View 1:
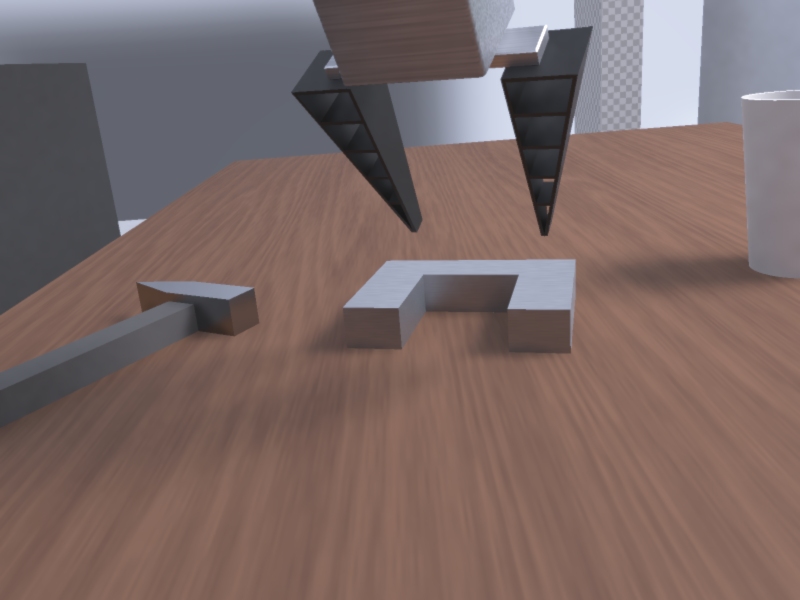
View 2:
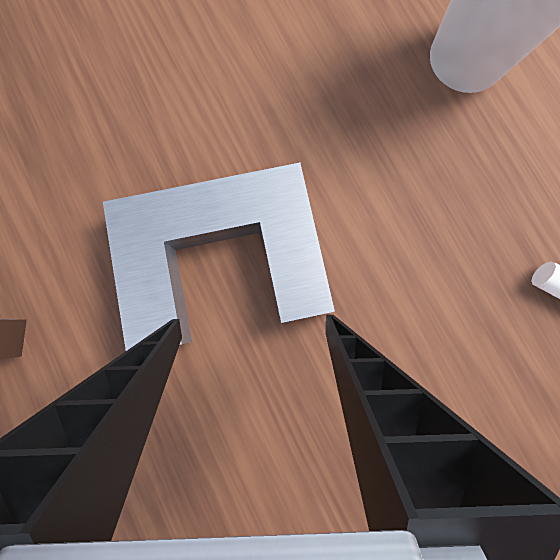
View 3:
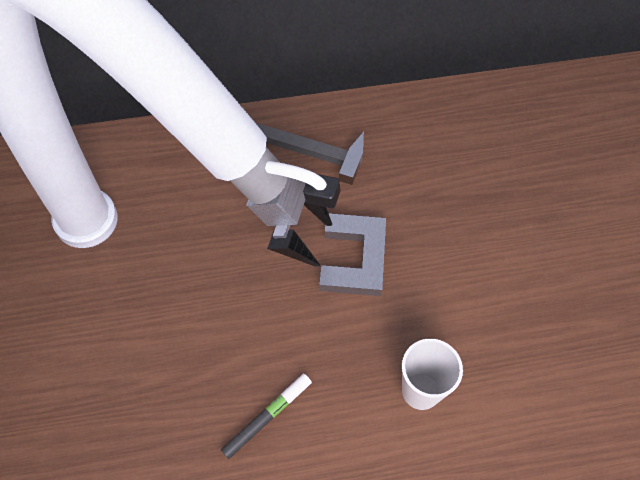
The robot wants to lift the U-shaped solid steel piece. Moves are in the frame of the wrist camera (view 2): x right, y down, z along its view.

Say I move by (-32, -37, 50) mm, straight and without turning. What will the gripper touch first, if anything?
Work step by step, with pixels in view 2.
Path of the gripper's tip: (253, 326) to (203, 248)
Height above the table: 62 mm to 16 mm
After 58 mm, a finger hits the U-shaped solid steel piece at (152, 268).
Answer: The U-shaped solid steel piece

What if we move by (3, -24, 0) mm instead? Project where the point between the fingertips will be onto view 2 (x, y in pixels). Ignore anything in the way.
(261, 268)

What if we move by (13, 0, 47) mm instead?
(283, 314)

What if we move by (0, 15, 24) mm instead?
(257, 349)

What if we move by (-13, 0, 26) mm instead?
(229, 318)
